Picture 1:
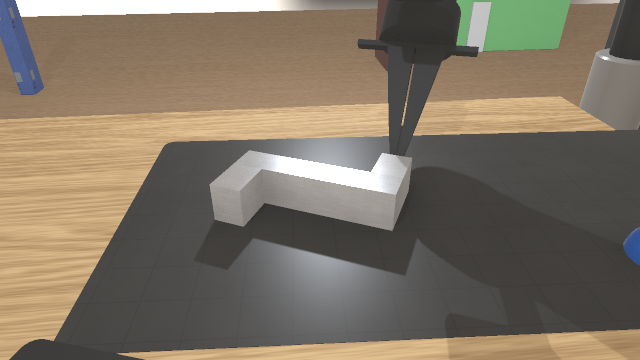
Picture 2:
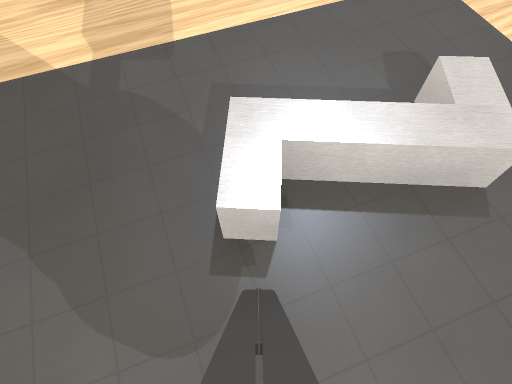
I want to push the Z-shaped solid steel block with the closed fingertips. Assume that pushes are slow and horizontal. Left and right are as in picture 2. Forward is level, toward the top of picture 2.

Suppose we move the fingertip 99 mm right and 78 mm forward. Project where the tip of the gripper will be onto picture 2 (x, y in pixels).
(452, 136)

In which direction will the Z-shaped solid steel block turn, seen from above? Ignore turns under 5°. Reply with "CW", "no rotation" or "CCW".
CCW
